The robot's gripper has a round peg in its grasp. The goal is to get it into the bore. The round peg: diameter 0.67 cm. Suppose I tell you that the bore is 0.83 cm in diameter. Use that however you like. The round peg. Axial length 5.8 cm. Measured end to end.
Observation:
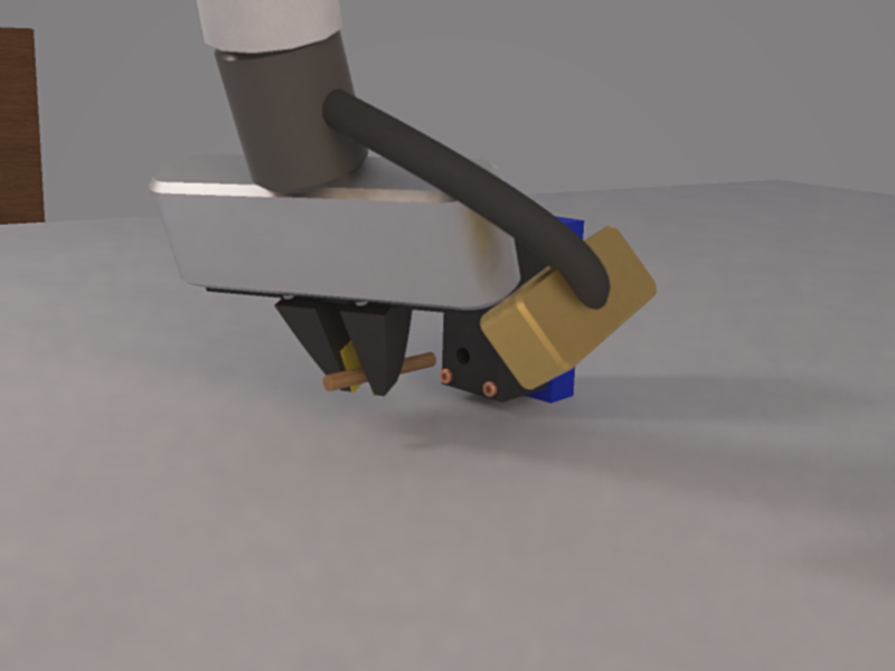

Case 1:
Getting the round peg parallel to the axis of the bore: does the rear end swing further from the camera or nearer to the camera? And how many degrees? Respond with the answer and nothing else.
nearer, 2 deg
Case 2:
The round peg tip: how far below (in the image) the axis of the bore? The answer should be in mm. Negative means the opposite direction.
-2
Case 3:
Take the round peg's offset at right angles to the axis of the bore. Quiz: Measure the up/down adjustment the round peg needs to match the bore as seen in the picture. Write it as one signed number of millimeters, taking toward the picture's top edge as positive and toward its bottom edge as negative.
-2 mm
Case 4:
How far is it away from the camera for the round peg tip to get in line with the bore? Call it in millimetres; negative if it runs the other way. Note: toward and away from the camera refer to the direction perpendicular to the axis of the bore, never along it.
1
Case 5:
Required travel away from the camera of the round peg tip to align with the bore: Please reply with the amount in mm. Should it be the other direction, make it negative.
1
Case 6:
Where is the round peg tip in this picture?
(431, 359)
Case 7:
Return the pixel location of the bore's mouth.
(463, 356)
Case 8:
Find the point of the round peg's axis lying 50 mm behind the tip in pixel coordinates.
(343, 379)
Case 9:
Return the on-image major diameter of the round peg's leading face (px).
15 px
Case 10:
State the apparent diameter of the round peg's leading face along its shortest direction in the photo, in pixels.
10 px
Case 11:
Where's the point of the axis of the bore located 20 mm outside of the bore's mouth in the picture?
(432, 363)
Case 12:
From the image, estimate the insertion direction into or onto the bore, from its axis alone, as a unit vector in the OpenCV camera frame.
[0.68, -0.16, 0.72]
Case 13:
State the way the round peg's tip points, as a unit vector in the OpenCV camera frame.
[0.71, -0.15, 0.69]
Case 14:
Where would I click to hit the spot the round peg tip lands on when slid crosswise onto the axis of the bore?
(430, 364)
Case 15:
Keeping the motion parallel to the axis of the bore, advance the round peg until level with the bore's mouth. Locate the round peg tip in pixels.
(463, 351)
